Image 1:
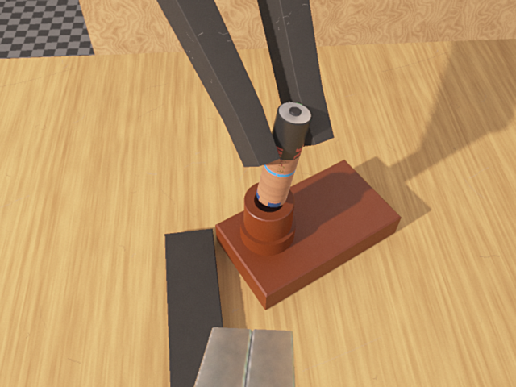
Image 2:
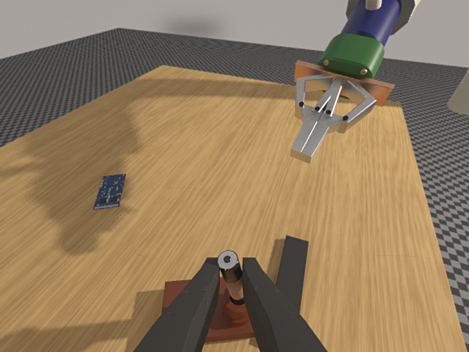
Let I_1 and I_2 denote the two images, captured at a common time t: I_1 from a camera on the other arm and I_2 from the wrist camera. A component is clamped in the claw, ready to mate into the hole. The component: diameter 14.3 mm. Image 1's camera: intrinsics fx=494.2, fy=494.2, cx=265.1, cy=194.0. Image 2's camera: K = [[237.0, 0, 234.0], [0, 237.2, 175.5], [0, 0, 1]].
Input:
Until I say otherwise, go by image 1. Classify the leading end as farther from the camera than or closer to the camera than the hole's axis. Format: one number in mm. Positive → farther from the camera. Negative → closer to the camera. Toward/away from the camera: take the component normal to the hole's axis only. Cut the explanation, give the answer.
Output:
-2

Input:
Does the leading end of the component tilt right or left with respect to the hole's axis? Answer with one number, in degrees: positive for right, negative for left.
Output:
-9

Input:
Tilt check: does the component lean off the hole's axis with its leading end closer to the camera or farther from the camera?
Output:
Closer

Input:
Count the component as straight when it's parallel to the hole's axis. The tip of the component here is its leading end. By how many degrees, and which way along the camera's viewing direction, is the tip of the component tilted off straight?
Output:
5° toward the camera
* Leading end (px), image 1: (271, 195)
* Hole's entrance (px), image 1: (269, 199)
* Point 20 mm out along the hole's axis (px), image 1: (270, 173)
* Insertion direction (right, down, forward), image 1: [-0.03, 0.61, 0.79]
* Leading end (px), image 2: (238, 290)
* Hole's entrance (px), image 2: (238, 295)
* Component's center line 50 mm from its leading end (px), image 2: (227, 259)
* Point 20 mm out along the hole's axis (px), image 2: (239, 285)
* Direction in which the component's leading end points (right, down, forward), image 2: [0.16, 0.73, 0.66]
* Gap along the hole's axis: 5 mm
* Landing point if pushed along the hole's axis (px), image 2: (238, 293)
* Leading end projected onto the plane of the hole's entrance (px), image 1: (270, 202)
